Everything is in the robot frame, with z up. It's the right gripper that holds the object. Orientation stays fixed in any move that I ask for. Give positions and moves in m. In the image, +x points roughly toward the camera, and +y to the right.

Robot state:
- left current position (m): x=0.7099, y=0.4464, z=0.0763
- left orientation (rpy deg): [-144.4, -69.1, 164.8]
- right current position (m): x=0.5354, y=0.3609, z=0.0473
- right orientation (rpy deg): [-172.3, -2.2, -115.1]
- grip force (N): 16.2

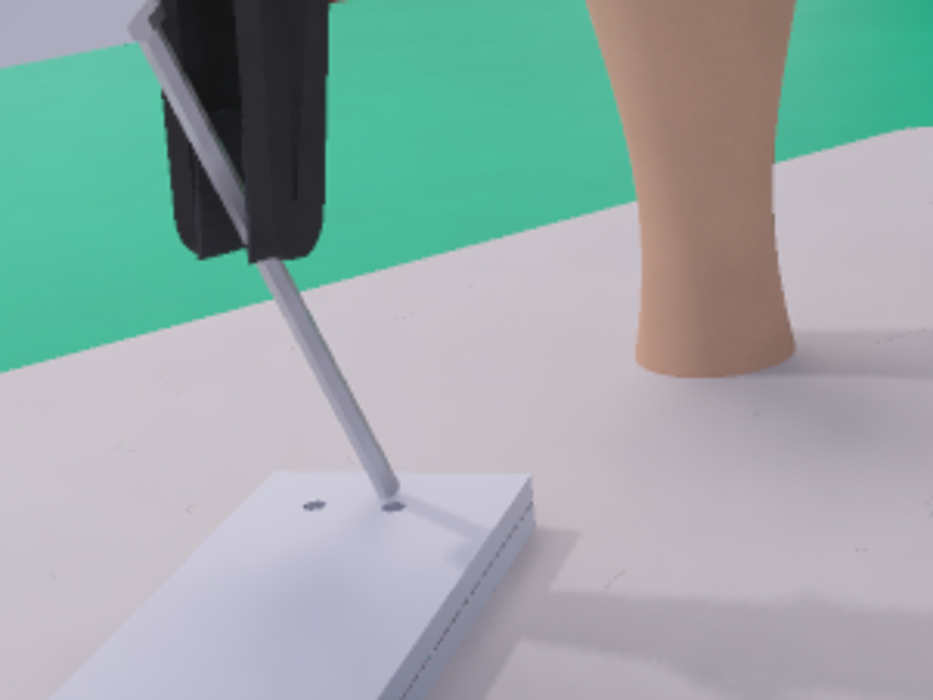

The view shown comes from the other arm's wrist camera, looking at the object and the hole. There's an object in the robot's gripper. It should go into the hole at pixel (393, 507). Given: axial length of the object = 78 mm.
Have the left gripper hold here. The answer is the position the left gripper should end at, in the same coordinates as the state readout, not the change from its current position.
x=0.7099, y=0.4464, z=0.0763

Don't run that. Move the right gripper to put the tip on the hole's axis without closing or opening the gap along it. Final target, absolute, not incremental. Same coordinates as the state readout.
x=0.5397, y=0.3614, z=0.0473
